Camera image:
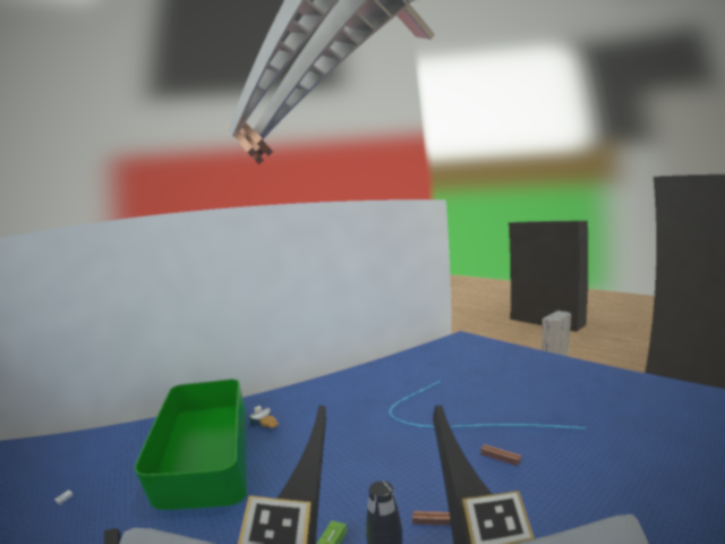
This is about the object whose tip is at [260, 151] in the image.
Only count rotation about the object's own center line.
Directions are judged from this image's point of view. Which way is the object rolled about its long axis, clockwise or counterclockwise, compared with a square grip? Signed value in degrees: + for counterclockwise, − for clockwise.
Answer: -18
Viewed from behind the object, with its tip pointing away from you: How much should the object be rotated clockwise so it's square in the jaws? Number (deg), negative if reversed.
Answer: 18
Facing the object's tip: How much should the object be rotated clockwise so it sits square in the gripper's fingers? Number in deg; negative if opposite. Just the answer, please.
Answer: -18
